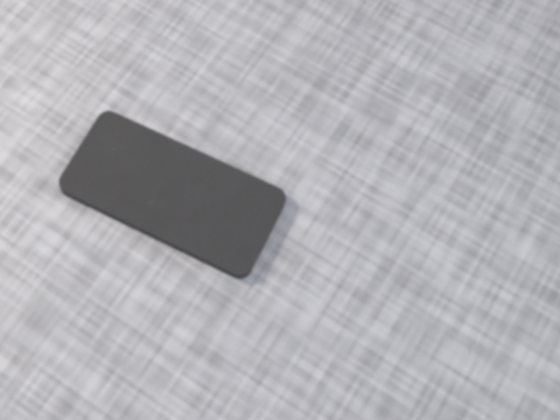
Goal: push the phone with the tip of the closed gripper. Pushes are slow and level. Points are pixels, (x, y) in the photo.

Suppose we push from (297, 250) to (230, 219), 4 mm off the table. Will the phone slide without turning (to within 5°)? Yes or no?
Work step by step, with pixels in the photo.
In the photo, it goes mostly left.
The center of mass is at (172, 192).
The push's line passes through the center of mass.
Pushing left, through the center of mass, slides it with almost no turn.
Answer: Yes
